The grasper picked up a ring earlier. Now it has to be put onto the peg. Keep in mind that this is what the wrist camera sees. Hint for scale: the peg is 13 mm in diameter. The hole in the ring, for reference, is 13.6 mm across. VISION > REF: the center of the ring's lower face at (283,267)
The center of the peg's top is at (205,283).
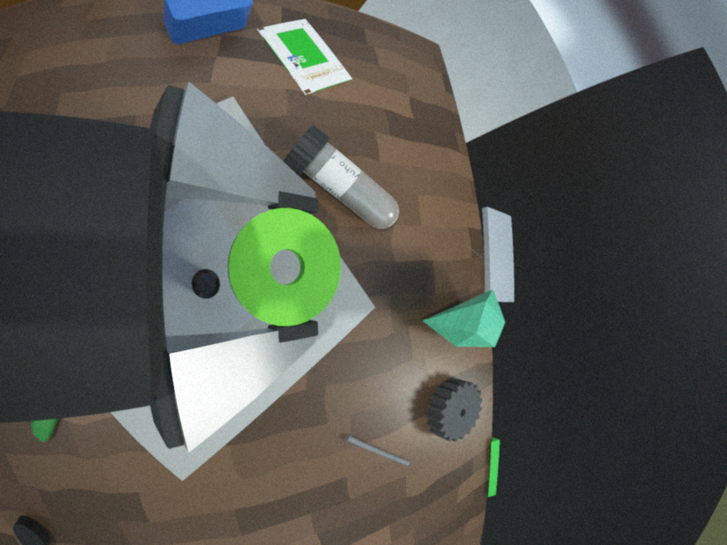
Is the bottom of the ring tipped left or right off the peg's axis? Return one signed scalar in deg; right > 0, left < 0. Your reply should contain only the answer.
-1

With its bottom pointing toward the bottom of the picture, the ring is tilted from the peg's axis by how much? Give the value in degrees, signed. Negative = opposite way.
-5

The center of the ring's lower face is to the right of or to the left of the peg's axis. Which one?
Right

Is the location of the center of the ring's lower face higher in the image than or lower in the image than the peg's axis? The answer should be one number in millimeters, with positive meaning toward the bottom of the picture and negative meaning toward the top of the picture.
-6.8

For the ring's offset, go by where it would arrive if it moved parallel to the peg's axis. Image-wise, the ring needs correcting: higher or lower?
Lower

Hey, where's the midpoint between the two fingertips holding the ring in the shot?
(312,267)

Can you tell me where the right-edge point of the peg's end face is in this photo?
(215,284)

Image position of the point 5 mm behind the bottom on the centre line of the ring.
(287,267)

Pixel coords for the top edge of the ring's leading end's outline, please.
(287,211)

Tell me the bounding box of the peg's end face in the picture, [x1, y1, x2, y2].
[195, 273, 215, 294]

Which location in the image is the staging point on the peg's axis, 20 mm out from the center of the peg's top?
(205,281)

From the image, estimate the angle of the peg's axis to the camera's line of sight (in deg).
2

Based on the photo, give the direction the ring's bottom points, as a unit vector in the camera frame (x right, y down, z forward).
[-0.51, 0.00, 0.86]

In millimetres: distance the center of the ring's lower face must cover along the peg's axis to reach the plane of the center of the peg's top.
Hard to tell when looking along the axis: about 17 to 31 mm. A look from the side would help.

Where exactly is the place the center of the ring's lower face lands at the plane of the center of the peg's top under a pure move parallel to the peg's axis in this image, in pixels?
(272,271)

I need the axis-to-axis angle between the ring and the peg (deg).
5
